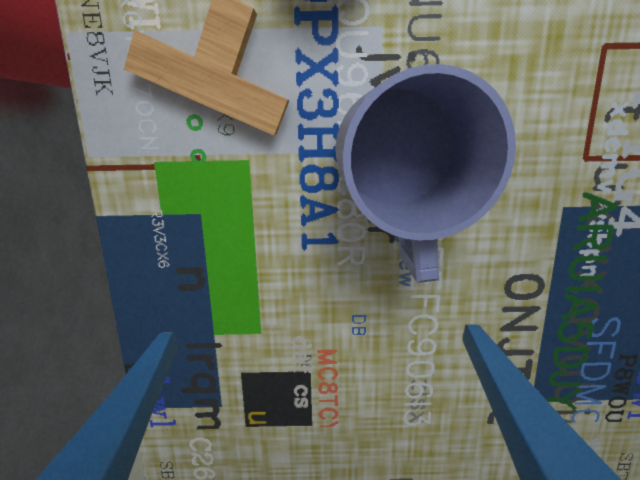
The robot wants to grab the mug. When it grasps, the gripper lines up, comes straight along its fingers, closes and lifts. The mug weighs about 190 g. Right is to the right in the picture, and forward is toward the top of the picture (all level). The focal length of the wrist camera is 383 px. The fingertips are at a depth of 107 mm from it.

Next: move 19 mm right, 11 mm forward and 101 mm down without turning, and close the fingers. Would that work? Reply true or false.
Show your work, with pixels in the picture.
Open fingertips: (279, 218) and (432, 214)
Their height above the table: 56 mm
Way in: a finger hits the mug at (444, 235).
Answer: false

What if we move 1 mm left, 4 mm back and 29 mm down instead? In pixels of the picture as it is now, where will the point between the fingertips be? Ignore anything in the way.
(315, 302)

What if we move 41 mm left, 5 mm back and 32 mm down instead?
(207, 300)

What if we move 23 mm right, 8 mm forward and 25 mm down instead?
(388, 276)

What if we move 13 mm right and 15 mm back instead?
(363, 379)

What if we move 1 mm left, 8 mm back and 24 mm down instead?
(316, 318)
